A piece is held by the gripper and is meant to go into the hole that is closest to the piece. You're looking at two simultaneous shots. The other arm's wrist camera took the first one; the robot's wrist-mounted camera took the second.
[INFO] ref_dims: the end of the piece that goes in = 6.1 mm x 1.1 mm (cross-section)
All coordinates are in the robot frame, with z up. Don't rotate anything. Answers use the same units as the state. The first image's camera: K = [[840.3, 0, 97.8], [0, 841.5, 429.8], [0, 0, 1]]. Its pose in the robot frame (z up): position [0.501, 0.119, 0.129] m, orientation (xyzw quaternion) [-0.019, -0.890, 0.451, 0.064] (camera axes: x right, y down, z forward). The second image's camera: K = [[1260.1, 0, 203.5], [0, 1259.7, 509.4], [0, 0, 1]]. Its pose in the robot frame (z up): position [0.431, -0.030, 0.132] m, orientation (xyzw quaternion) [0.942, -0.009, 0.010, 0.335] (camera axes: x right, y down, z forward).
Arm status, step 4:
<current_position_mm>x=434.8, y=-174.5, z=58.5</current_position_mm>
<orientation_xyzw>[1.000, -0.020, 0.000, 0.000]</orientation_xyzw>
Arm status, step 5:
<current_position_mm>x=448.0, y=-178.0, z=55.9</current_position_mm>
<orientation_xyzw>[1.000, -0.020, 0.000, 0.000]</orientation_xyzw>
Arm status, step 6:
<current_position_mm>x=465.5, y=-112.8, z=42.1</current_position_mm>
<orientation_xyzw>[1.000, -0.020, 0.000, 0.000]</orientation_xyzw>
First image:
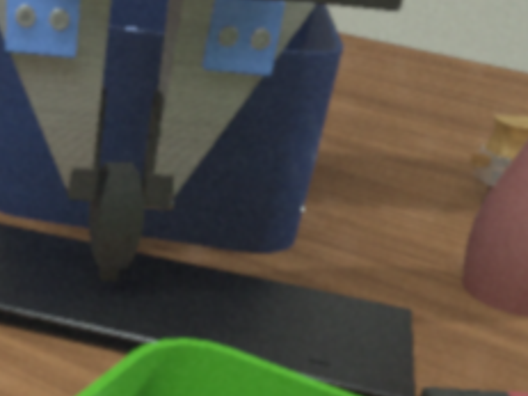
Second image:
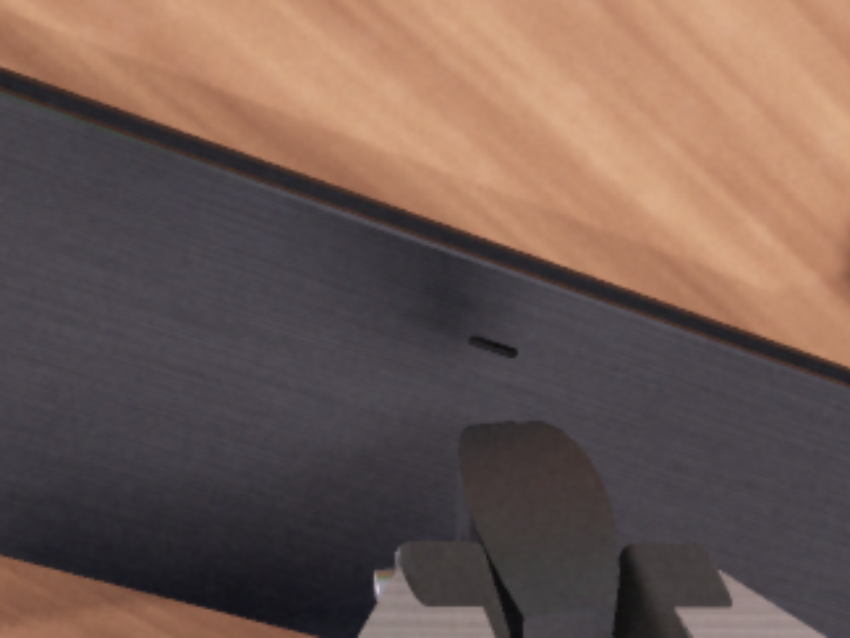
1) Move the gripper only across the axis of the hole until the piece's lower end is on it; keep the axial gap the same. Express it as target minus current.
x=1.5, y=4.7, z=0.0

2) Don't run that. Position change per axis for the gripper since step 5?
x=17.5, y=65.2, z=-13.8

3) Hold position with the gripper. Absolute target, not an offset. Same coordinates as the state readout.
x=465.5, y=-112.8, z=42.1
